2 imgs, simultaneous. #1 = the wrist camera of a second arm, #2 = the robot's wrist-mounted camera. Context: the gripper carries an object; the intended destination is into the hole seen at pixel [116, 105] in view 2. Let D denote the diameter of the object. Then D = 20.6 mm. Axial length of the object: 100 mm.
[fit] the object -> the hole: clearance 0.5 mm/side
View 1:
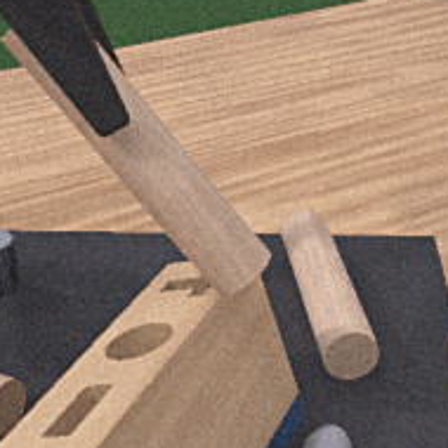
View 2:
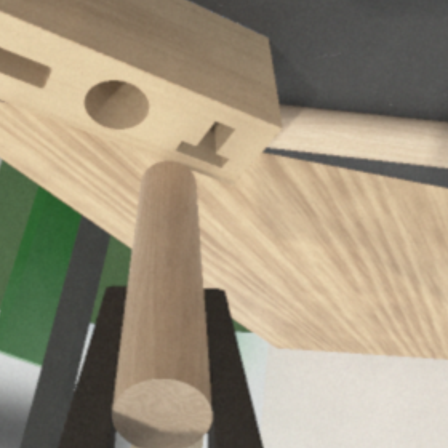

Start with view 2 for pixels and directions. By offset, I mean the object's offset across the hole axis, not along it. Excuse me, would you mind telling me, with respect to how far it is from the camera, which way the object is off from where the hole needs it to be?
Too far from the camera

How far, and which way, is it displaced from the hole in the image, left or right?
20.3 mm right

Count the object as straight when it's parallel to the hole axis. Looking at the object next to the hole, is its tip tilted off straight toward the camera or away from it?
Its tip is tilted off away from the camera.

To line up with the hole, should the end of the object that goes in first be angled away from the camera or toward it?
toward

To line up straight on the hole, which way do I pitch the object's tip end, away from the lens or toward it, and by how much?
Toward the lens, 21°
